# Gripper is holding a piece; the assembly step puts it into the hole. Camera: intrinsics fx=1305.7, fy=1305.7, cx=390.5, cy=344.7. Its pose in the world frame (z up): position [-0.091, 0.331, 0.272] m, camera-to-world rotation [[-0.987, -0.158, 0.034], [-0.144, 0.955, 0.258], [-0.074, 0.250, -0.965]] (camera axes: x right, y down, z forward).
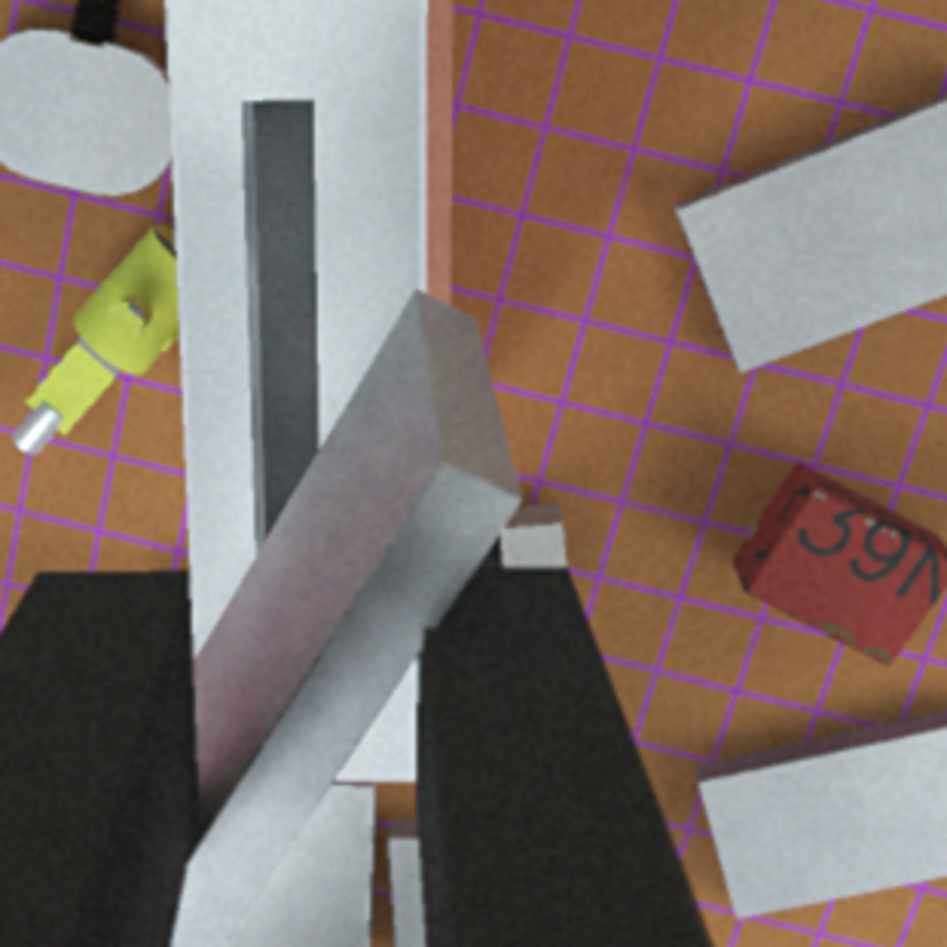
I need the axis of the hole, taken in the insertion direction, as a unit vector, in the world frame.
[0.09, 0.01, -1.00]
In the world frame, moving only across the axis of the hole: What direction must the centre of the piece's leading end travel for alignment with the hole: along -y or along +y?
-y
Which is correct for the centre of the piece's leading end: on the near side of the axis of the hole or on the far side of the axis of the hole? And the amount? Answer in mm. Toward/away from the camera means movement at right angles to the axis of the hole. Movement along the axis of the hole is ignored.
Far side, 14.1 mm
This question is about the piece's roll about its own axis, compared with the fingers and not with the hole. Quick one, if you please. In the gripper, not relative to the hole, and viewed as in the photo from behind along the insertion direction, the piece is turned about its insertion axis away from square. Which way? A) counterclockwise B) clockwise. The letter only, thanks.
B
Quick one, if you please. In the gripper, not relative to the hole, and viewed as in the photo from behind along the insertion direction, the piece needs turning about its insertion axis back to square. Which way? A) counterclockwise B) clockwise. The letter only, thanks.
A
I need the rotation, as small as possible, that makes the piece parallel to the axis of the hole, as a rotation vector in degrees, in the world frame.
[8, 2, 1]
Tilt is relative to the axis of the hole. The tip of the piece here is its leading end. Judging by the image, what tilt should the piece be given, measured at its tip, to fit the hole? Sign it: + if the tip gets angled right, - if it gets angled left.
3°
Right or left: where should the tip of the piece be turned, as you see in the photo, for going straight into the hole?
right
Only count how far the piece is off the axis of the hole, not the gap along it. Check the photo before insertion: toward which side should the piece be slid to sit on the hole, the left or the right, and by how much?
The left, 4.7 mm
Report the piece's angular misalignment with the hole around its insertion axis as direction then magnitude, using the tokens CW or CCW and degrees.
CW 29
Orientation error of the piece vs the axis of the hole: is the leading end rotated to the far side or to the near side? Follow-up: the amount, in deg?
Near side, 8°
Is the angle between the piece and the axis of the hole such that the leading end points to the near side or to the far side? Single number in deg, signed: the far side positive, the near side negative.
-8
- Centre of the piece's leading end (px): (301, 540)
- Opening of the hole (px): (284, 388)
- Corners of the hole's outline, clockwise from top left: (240, 100), (314, 99), (323, 647), (257, 647)
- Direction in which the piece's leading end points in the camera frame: [-0.04, -0.39, 0.92]
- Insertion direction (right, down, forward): [-0.01, -0.25, 0.97]
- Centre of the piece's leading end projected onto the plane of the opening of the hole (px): (305, 513)
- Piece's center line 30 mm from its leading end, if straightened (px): (282, 679)
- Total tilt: 8°
